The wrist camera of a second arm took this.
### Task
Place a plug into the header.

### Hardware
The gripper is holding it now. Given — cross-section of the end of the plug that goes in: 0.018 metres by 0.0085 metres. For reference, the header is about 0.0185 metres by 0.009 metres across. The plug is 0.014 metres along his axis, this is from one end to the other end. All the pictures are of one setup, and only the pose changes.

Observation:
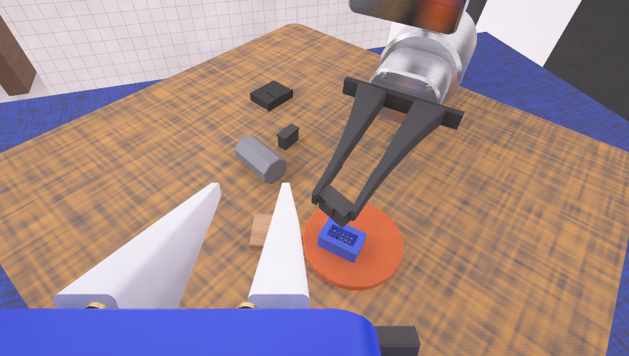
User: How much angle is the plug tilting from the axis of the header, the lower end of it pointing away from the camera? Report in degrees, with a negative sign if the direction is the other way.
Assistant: 6
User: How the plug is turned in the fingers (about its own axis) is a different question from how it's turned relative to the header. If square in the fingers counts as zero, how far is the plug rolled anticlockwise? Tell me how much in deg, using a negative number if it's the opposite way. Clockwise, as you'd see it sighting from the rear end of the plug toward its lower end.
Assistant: -19
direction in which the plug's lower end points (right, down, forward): [0.03, 0.60, 0.80]

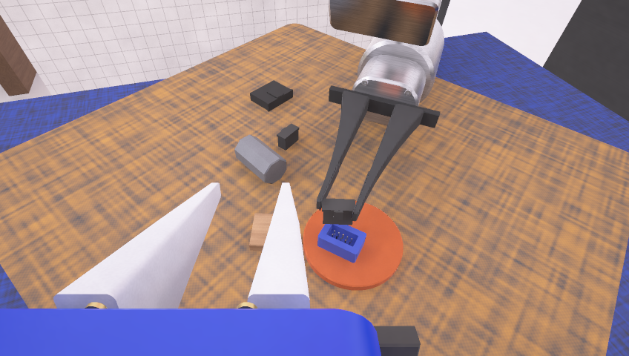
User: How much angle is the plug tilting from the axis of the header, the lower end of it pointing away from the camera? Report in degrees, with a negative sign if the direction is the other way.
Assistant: -2
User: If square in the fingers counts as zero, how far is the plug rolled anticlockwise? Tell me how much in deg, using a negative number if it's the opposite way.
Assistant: 18
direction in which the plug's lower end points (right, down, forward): [0.00, 0.71, 0.71]

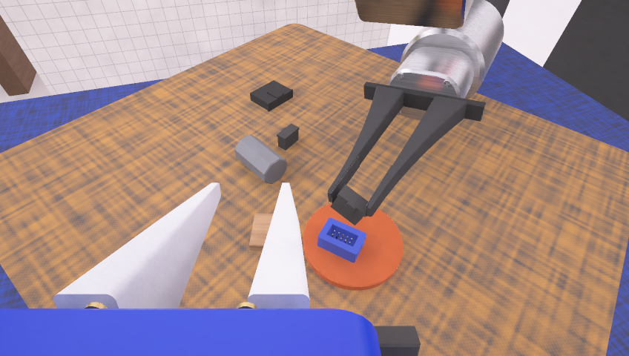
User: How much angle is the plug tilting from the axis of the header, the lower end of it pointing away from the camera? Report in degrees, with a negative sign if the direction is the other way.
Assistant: 3
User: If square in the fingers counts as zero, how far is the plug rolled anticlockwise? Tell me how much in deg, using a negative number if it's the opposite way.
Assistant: 2
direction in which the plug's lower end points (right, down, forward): [-0.33, 0.56, 0.76]

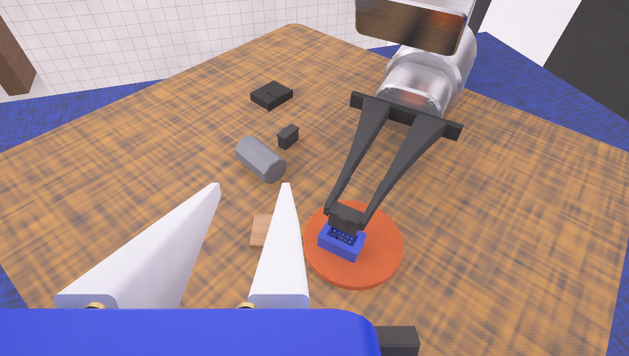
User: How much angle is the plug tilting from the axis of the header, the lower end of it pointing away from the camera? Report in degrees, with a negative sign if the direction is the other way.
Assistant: 0
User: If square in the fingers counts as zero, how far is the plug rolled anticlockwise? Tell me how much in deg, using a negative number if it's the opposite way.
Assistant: 0
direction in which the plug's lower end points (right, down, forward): [-0.03, 0.68, 0.74]

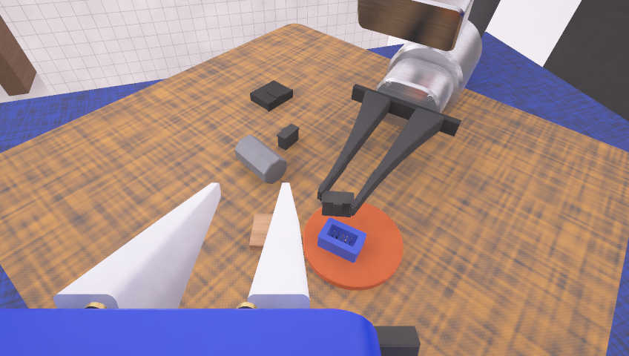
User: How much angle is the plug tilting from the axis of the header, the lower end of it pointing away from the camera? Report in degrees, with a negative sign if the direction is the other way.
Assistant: 0
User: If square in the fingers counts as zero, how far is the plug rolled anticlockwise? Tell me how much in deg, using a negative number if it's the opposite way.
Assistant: 27
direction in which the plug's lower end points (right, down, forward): [-0.03, 0.68, 0.73]

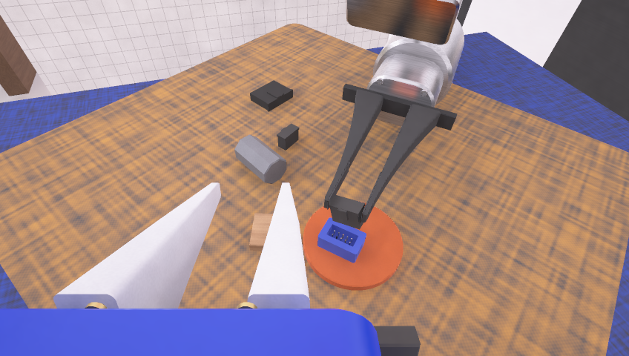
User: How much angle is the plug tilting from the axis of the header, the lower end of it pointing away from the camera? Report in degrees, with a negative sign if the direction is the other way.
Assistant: -5
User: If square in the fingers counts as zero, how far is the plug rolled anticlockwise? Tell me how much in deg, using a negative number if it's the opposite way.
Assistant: -7
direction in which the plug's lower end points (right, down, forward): [0.19, 0.75, 0.63]

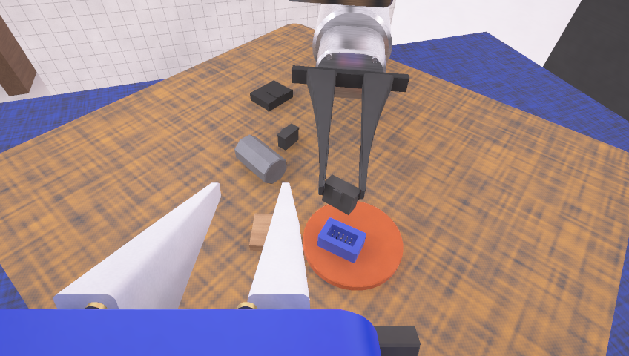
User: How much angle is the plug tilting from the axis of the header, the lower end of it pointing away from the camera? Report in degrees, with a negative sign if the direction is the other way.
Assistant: -8
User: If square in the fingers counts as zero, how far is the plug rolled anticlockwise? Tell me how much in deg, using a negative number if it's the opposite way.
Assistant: -28
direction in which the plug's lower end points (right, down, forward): [-0.12, 0.76, 0.64]

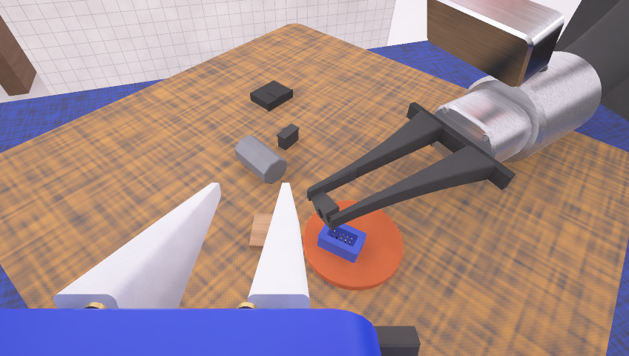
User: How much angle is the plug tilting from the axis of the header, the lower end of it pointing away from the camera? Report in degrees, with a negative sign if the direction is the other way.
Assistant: -9
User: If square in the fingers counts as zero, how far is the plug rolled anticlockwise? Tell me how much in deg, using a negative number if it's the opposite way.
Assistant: -3
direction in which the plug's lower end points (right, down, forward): [0.29, 0.78, 0.56]
